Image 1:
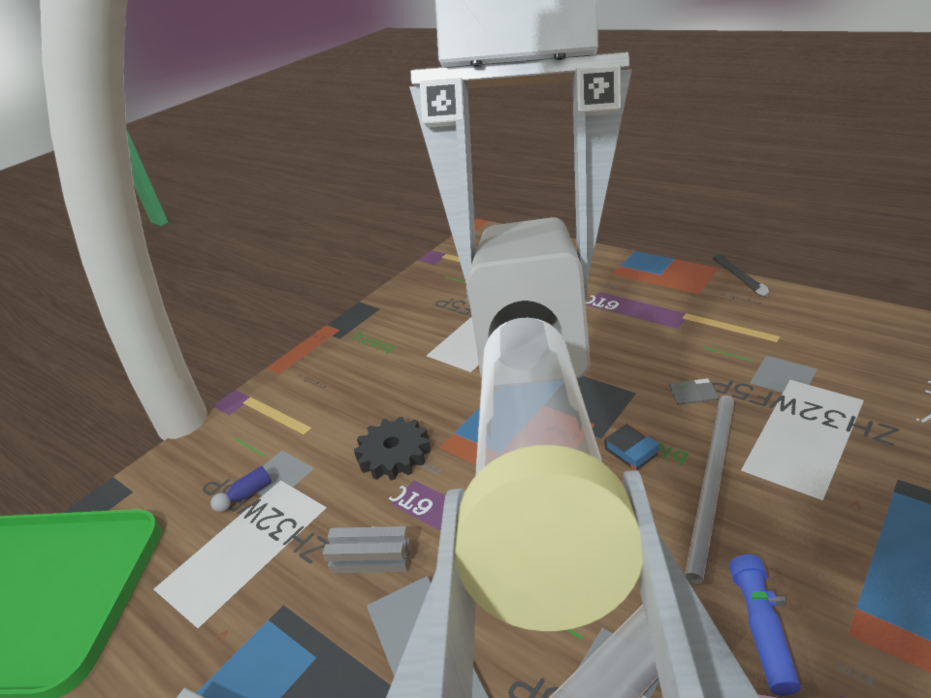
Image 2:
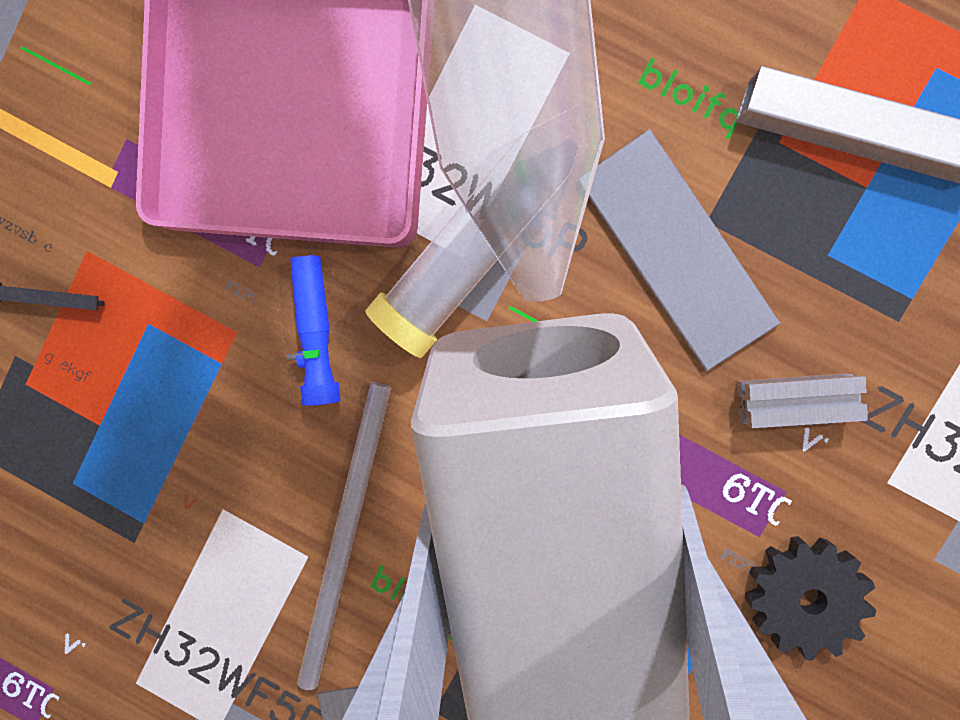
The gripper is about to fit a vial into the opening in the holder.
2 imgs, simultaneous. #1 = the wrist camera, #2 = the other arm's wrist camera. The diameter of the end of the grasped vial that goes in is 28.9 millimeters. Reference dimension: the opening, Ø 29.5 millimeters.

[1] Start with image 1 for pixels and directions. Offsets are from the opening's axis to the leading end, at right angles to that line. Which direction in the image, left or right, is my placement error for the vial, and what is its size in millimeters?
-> Left, 0.9 mm
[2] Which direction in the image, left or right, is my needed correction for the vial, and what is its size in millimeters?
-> Right, 0.9 mm
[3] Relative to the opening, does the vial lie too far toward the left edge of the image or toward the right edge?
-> It lies too far toward the left edge.
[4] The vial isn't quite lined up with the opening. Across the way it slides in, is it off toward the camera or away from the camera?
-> toward
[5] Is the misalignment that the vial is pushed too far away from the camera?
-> No
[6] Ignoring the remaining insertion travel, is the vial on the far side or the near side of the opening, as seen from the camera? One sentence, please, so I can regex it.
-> It is on the near side.
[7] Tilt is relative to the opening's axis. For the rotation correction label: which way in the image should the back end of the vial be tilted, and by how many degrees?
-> Left, 2°
